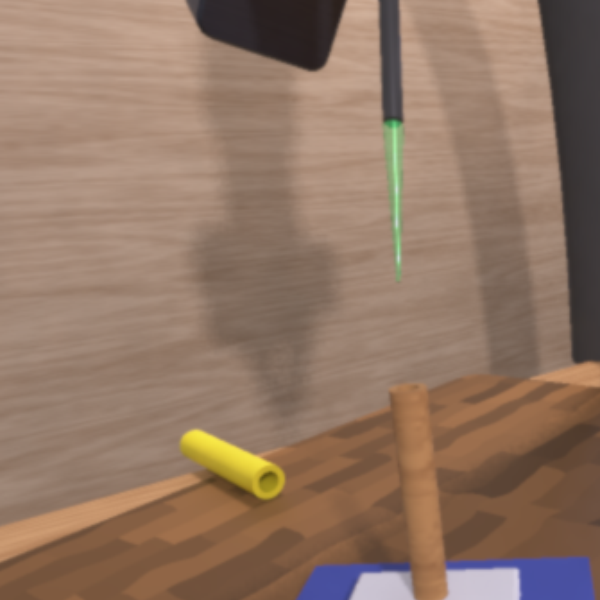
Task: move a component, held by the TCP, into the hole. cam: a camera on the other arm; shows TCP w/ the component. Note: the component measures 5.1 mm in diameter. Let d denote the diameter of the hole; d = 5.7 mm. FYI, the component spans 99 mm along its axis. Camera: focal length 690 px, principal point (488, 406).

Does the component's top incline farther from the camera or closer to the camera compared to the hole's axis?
Farther
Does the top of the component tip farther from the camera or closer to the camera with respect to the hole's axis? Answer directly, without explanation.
Farther
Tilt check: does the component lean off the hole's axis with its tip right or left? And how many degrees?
4 degrees left
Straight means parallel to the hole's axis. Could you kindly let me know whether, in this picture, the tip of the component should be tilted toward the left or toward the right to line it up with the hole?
The tip should be tilted toward the right.
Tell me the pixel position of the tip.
(398, 281)
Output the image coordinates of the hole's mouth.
(407, 388)
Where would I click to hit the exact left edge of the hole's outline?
(396, 389)
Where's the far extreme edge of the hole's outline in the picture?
(407, 385)
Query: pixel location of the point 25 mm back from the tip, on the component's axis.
(394, 177)
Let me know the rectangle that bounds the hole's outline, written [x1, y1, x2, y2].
[396, 384, 419, 391]
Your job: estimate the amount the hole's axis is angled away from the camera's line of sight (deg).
75
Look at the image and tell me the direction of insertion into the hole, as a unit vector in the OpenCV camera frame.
[0.07, 0.95, 0.30]
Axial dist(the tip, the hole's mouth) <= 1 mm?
No
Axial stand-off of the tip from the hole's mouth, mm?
26.1 mm
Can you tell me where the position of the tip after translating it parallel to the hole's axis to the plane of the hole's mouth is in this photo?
(410, 388)
